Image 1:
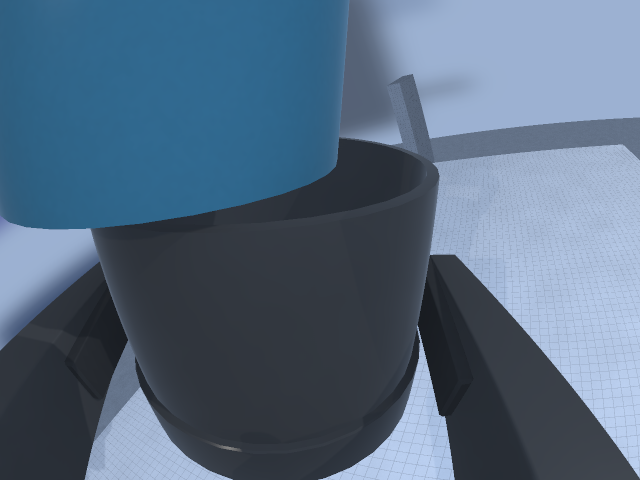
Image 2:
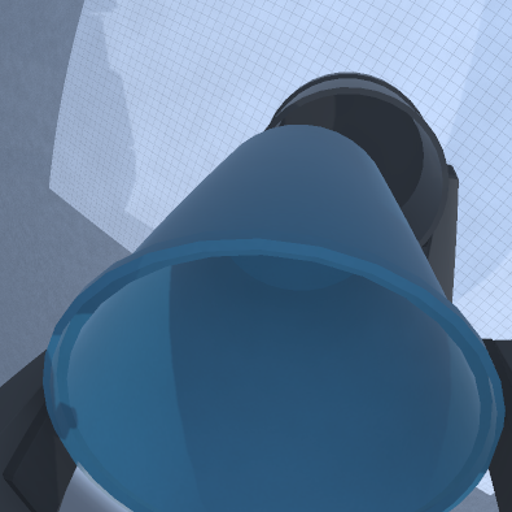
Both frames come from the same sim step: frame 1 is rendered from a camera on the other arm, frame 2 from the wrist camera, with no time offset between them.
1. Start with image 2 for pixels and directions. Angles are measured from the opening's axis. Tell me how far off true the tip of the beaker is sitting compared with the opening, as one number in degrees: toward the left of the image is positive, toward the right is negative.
2°
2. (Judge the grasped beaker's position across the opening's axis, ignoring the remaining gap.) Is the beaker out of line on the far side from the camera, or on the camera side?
On the far side from the camera, 8.1 mm.
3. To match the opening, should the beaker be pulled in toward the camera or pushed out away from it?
Pulled in
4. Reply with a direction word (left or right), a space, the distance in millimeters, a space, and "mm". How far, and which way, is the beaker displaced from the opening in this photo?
left 12.3 mm
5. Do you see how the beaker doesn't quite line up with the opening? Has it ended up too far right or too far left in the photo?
It's ended up too far left.
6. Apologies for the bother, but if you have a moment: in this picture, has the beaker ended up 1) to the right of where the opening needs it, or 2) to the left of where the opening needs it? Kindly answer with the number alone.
2
